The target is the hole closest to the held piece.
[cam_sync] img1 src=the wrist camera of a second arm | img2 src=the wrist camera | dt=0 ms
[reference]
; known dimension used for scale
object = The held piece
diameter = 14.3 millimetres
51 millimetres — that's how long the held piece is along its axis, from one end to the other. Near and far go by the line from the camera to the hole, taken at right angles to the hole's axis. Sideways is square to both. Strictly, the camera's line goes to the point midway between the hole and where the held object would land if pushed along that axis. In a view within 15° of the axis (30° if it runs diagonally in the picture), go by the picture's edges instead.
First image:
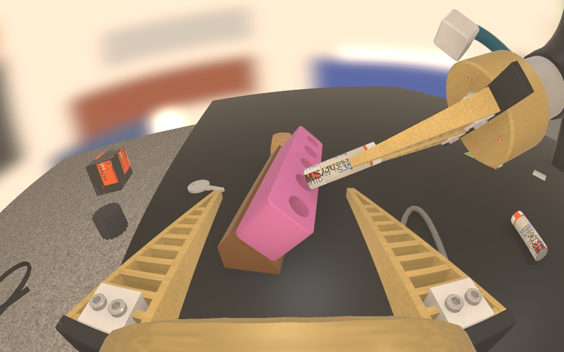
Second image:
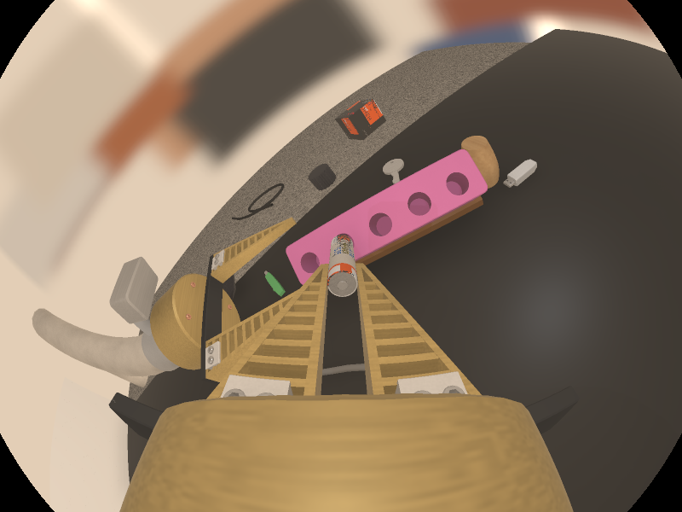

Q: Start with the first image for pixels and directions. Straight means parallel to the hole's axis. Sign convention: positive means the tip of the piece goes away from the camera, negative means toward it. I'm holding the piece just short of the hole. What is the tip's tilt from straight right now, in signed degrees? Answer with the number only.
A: -14
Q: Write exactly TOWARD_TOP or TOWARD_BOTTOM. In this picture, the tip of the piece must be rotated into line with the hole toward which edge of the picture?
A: TOWARD_BOTTOM
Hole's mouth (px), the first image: (304, 182)
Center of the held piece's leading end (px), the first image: (307, 179)
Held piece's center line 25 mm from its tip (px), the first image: (342, 165)
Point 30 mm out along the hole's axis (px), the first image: (335, 152)
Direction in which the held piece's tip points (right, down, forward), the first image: [-0.90, 0.36, 0.25]
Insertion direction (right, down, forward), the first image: [-0.61, 0.63, 0.48]
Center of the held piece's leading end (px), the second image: (341, 244)
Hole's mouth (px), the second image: (343, 244)
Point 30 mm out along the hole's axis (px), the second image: (326, 246)
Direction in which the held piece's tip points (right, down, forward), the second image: [0.00, -0.41, 0.91]
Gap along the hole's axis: 3 mm
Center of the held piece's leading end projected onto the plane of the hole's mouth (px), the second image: (343, 244)
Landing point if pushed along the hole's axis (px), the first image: (304, 182)
